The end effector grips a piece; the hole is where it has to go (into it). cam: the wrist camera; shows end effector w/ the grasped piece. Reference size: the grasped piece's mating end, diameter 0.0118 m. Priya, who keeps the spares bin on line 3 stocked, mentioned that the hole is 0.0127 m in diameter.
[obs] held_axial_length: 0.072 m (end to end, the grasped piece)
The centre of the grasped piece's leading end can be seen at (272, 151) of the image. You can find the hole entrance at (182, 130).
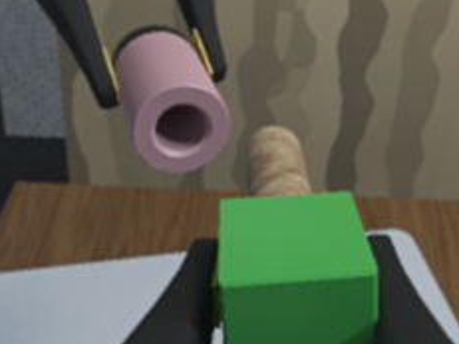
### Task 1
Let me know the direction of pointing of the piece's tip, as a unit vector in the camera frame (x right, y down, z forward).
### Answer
[-0.14, -0.30, 0.94]
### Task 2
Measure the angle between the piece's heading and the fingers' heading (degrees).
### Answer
6.7°
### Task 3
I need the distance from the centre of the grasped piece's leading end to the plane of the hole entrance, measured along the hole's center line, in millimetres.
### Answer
29.8 mm
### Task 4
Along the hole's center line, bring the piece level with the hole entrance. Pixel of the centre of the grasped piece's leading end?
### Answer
(238, 94)
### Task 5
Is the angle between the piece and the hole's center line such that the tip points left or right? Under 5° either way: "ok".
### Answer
Right
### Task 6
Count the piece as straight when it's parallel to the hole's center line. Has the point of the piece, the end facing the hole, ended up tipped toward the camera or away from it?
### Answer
Away from it
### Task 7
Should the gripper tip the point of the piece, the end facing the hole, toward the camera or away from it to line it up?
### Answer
Toward the camera
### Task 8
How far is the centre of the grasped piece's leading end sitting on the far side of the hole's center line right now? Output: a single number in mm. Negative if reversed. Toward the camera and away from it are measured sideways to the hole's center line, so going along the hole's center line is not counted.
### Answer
-2.0
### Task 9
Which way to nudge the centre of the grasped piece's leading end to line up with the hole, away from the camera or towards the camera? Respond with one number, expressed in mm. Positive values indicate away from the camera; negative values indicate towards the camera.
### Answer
+2.0
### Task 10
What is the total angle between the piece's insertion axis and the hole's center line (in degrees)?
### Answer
16.1°
